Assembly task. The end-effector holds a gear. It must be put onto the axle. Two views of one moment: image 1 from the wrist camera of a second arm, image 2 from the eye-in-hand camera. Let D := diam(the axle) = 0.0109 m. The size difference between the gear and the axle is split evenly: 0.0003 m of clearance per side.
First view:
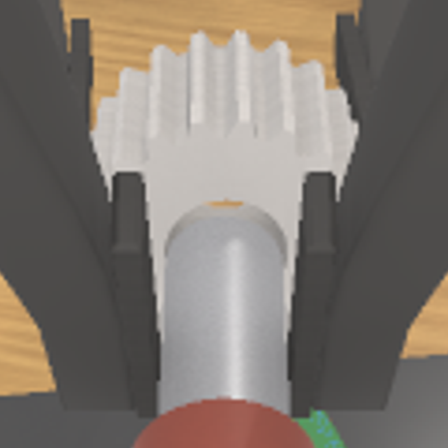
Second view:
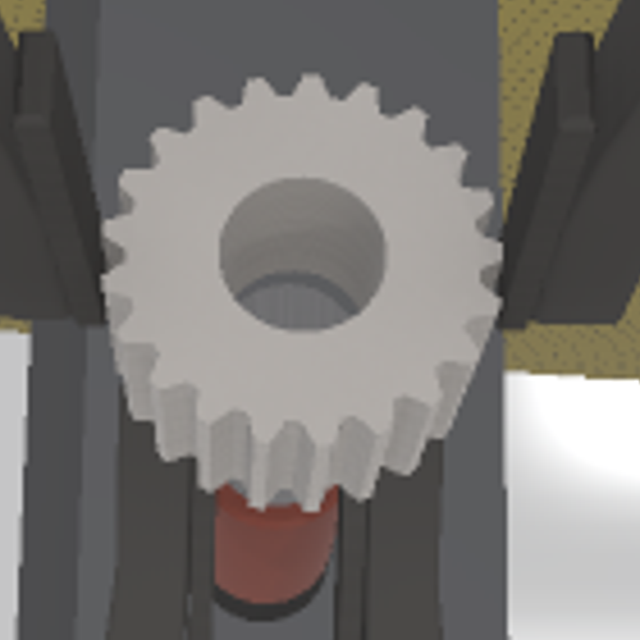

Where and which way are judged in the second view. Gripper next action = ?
It's lined up and straight, so slide it straight on.
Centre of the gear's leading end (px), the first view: [226, 253]
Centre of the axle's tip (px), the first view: [223, 266]
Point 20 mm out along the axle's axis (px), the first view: [223, 150]
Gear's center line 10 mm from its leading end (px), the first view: [225, 194]
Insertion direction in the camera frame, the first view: [0.00, 0.72, -0.70]
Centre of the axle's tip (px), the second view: [289, 348]
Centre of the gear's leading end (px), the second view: [293, 339]
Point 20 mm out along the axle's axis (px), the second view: [302, 243]
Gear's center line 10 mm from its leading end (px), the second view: [298, 289]
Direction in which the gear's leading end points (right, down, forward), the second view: [0.00, 0.32, 0.95]
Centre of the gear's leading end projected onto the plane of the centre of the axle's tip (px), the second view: [292, 348]
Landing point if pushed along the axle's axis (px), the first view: [226, 266]
